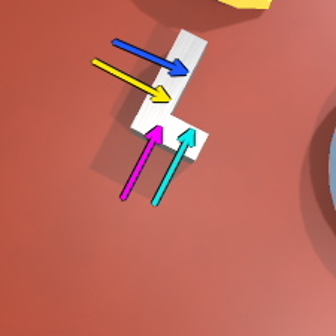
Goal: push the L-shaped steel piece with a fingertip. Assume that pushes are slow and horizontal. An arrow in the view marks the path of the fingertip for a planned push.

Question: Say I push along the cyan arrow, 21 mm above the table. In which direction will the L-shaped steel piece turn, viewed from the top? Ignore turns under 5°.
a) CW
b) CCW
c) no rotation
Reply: b
